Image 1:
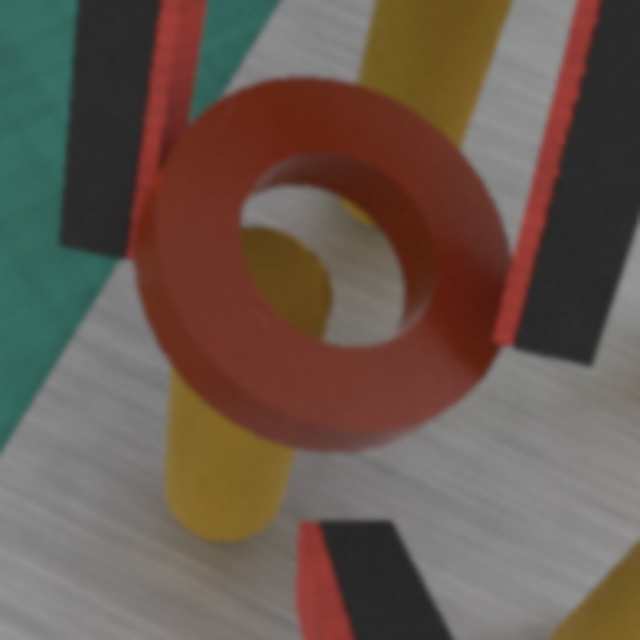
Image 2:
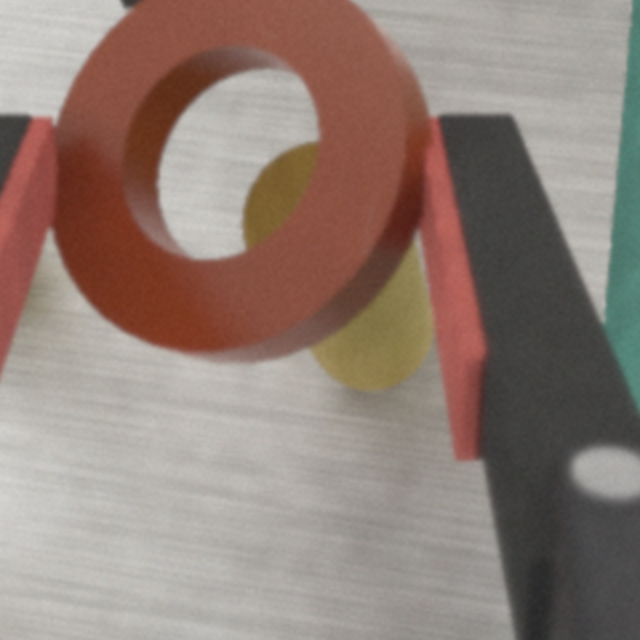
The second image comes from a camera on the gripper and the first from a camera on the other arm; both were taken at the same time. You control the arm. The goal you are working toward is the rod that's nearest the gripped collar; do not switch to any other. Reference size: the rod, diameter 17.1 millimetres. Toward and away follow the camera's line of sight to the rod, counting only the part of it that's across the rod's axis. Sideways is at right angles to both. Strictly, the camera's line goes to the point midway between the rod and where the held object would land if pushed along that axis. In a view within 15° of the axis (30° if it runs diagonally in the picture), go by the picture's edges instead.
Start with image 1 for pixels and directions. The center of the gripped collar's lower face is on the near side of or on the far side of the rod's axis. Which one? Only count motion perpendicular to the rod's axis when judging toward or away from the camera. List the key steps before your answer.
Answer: Image 1: bottom at (311, 277), rod at (254, 288)
Image 2: bottom at (251, 170), rod at (323, 217)
Let g be the gap along the axis, d the offset away from image 1's camera, and s the offset to the right in image 1
s ≈ 5.5 mm
In image 1 it looks 1.8 mm out along the axis: 0.49 g + 0.87 d - 0.03 s = 1.8
In image 2 it looks 6.8 mm out along the axis: 0.28 g - 0.93 d + 0.24 s = 6.8
Solving: g = 9.4 mm, d = -3.1 mm
Answer: near side

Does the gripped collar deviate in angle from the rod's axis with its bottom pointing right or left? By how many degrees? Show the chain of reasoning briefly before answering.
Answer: Bottom at (311, 277)
10 mm back along its center line: (352, 235)
If it were straight, that would be at (322, 224)
The difference has a component of 31.3 px right
At about 10.75 px/mm, that's 31.3 / 10.75 = 2.9 mm
Its tail end leans asin(2.9 / 10) = 17° that way, so its bottom points left
Answer: left, 17°

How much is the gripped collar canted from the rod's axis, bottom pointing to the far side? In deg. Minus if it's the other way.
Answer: 2

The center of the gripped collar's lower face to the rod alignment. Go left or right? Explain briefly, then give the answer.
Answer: Bottom at (311, 277), rod at (254, 288)
Gap along the axis ≈ 9.4 mm
Pushed straight on, it lands at (301, 321)
Its miss has a component of 52.3 px right
Scale that way ≈ 9.46 px/mm
Offset = 52.3 / 9.46 = 5.5 mm
Answer: left
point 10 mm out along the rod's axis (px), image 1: (261, 239)
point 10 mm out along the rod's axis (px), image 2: (311, 189)
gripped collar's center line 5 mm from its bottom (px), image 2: (228, 156)
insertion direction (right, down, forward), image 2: [0.12, 0.37, 0.92]
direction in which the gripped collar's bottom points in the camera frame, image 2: [0.41, 0.33, 0.85]
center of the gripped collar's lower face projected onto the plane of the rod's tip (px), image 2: (266, 196)
